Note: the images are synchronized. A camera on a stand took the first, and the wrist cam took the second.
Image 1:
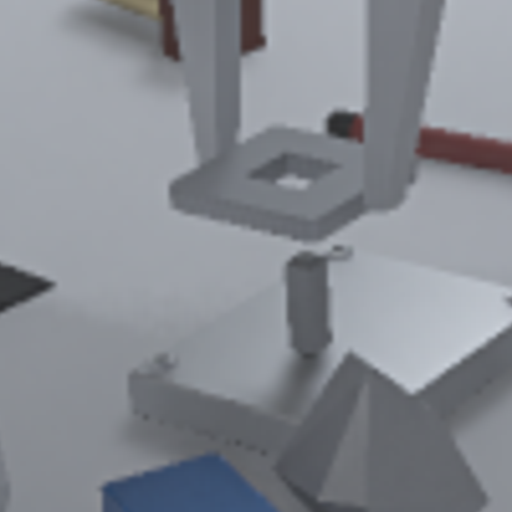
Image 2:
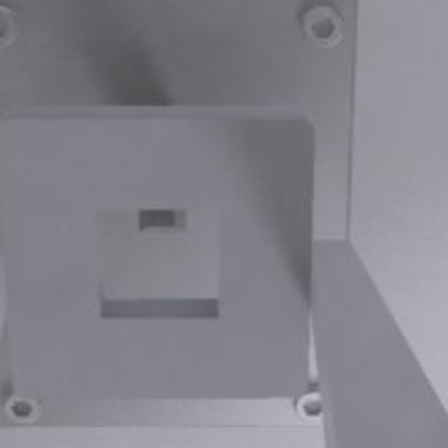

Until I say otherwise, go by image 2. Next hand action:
It's lined up and straight, so push it straight on.
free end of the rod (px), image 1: (305, 254)
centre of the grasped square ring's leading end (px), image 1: (295, 194)
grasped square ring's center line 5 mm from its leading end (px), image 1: (293, 173)
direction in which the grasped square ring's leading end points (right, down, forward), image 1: [0.06, 0.93, 0.36]
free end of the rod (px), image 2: (161, 215)
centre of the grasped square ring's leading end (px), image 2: (160, 246)
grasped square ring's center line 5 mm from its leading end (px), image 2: (158, 262)
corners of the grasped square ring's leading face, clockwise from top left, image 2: (2, 104), (312, 104), (305, 376), (19, 378)
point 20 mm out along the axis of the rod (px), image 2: (154, 274)
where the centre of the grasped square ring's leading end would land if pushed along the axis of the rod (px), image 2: (165, 205)
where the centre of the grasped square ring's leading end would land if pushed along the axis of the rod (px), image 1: (299, 256)
